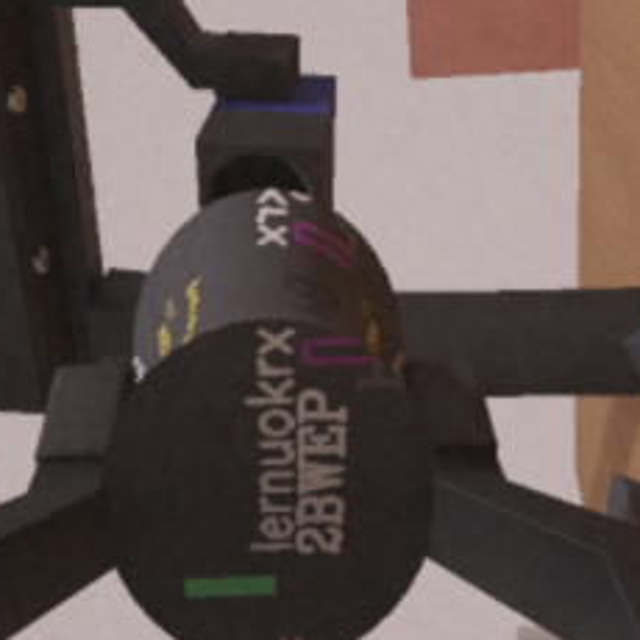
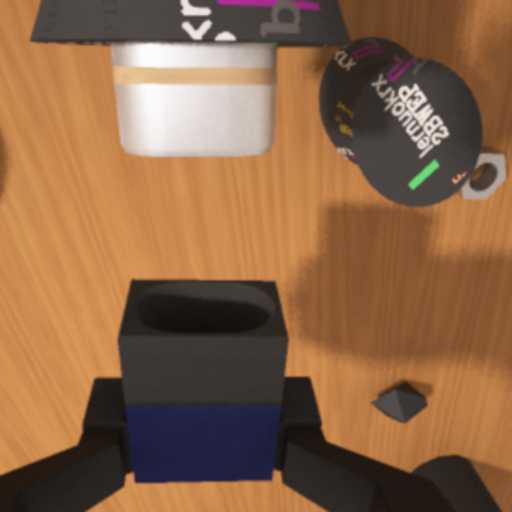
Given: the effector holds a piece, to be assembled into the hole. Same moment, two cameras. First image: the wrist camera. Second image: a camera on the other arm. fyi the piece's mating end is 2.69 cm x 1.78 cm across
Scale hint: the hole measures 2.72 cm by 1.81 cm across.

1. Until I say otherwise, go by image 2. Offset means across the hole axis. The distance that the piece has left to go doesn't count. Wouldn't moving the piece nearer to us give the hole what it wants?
Yes
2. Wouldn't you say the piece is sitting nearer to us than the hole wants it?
No
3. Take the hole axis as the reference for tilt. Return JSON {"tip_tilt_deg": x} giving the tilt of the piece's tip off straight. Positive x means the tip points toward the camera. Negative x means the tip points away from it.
{"tip_tilt_deg": 7.5}
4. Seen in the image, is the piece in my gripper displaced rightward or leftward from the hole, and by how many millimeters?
Leftward, 1 mm
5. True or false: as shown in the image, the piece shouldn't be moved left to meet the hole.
True
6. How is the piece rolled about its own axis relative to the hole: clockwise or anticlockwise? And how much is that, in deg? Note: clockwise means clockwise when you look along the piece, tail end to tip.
0.0 degrees
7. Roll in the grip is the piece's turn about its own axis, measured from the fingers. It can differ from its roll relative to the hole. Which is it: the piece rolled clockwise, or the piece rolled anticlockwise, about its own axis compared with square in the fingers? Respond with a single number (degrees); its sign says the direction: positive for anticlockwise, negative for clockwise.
0.0
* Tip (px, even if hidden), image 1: [268, 302]
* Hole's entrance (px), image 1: [259, 225]
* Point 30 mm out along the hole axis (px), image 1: [234, 309]
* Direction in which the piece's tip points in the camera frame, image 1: [-0.08, -0.50, 0.86]
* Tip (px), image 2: [198, 149]
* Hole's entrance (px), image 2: [204, 305]
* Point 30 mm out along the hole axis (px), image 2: [204, 151]
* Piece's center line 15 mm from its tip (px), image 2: [195, 51]
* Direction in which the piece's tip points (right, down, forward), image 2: [-0.01, 0.87, 0.49]
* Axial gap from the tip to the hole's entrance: 29 mm
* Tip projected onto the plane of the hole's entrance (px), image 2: [199, 292]
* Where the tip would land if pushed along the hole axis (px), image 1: [288, 221]
